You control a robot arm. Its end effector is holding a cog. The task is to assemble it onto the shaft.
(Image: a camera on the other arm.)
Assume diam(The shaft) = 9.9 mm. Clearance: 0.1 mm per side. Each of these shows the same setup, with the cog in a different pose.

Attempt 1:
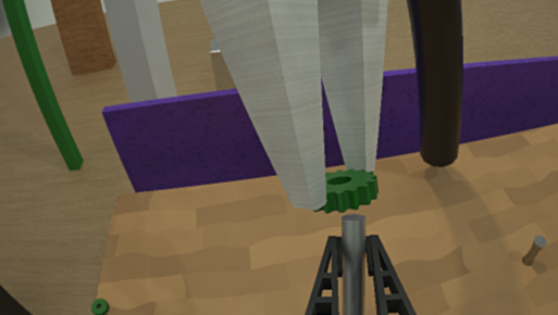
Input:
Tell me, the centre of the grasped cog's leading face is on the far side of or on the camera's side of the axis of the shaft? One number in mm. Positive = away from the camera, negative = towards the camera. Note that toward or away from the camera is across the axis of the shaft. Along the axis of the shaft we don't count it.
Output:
3

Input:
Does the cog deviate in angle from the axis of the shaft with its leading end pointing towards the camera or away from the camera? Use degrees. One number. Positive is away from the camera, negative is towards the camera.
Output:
9
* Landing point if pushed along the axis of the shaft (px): (342, 215)
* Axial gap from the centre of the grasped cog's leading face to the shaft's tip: 7 mm

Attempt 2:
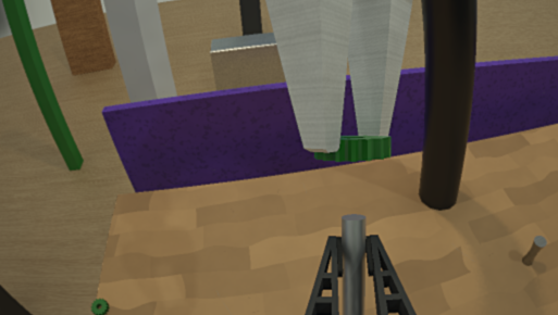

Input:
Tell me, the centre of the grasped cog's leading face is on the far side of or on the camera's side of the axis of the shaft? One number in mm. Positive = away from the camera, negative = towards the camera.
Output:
0

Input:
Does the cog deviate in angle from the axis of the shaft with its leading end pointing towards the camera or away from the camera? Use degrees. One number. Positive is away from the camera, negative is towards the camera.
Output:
0
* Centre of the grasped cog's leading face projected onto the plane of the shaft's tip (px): (353, 217)
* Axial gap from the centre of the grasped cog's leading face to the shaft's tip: 25 mm

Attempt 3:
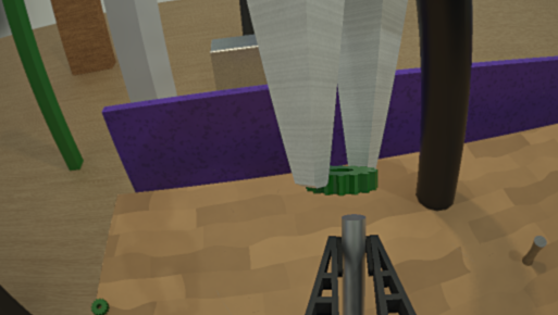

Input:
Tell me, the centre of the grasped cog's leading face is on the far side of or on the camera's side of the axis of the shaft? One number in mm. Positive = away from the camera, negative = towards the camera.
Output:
8

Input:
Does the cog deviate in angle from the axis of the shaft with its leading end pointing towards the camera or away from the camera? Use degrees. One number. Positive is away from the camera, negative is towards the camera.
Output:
0
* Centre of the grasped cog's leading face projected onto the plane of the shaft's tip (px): (342, 212)
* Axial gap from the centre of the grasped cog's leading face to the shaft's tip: 11 mm

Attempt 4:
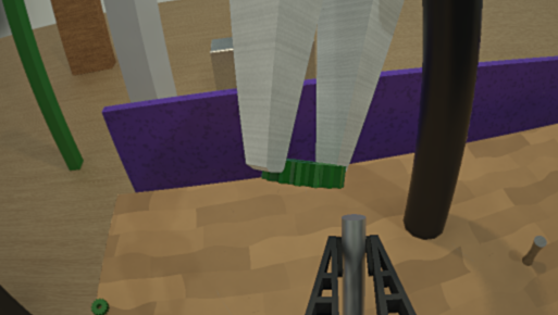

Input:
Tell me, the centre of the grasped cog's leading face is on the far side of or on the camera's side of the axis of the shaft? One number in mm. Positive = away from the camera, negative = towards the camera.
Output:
-12

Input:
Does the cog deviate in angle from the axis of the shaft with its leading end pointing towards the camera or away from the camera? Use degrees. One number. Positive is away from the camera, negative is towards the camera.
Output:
-5
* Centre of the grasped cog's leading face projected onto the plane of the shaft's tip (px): (303, 226)
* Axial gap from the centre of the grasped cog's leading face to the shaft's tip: 17 mm
